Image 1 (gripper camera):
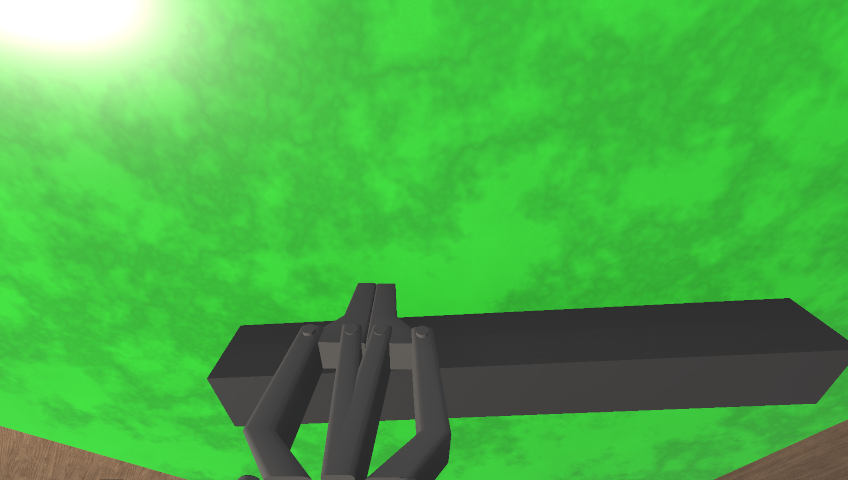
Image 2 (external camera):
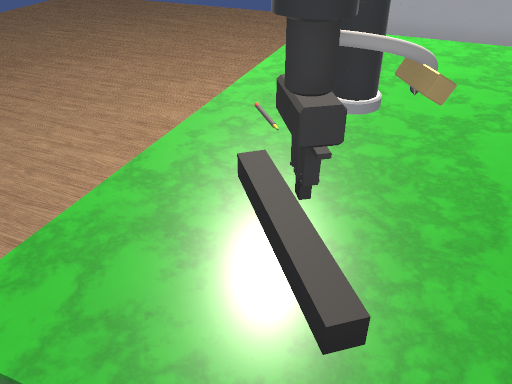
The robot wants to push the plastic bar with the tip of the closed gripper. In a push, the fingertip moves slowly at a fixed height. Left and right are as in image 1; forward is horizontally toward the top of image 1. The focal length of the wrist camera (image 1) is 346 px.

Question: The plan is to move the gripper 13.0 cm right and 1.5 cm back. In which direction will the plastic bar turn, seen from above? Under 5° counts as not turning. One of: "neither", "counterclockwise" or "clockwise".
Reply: neither

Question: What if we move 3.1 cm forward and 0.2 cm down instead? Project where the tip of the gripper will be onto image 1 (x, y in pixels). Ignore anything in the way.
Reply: (372, 233)

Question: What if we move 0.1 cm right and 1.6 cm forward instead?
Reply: (376, 265)

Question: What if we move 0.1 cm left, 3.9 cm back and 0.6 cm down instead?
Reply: (381, 346)
